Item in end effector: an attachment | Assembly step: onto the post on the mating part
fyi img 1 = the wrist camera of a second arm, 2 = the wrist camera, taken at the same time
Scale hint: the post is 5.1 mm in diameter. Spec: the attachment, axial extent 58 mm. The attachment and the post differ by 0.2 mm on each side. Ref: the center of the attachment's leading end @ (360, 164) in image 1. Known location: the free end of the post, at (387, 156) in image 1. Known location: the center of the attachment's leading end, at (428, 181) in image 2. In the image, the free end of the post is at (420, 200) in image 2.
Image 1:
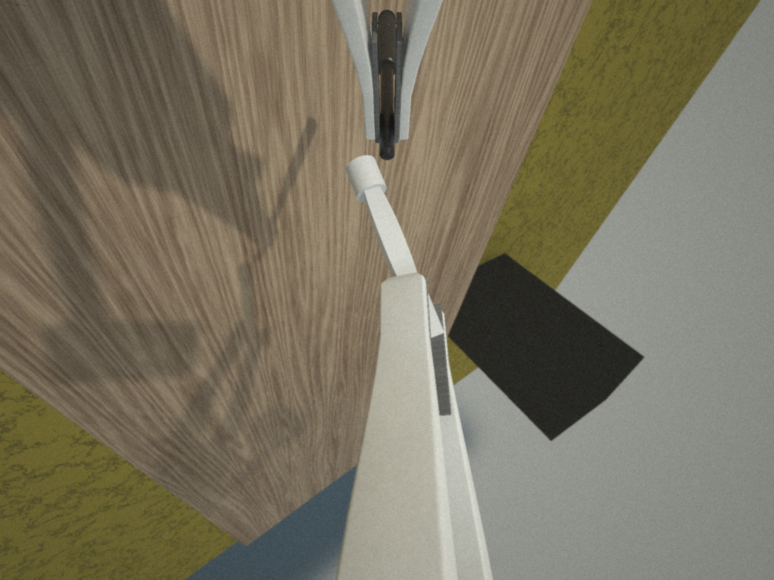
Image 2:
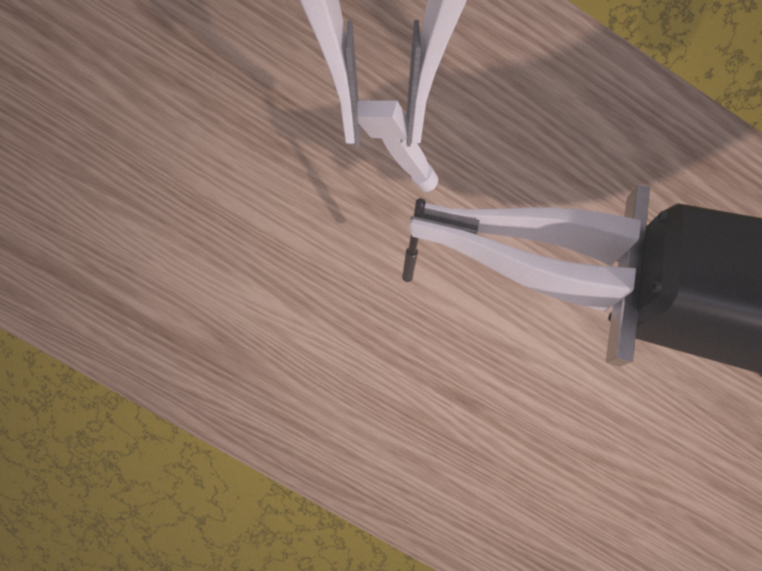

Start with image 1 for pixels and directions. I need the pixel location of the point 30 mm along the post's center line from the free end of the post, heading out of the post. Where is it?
(387, 228)

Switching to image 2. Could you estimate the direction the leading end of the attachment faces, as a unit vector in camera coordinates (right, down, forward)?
[0.43, 0.12, 0.90]

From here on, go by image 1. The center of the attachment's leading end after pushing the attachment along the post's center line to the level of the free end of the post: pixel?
(360, 155)

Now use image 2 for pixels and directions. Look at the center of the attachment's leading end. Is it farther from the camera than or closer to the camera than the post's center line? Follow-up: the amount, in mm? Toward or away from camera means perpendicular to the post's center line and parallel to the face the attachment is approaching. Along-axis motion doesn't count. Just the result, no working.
8 mm farther

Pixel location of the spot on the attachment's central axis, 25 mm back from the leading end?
(410, 157)

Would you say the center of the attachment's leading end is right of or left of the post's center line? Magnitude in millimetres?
2 mm right

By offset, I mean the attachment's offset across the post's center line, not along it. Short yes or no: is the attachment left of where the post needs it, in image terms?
No

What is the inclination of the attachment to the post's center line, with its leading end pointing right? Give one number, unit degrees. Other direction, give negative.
21.8

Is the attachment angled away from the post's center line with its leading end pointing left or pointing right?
Right

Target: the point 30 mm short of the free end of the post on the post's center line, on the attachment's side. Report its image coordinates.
(429, 155)

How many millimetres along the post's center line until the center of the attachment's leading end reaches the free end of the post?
4 mm

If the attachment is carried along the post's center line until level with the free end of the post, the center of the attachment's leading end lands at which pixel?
(427, 187)

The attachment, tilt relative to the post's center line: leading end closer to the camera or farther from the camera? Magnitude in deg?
18.9° farther

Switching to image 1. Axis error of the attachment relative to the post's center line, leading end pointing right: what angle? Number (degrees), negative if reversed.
-22.2

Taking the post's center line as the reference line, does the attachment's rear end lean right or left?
Right
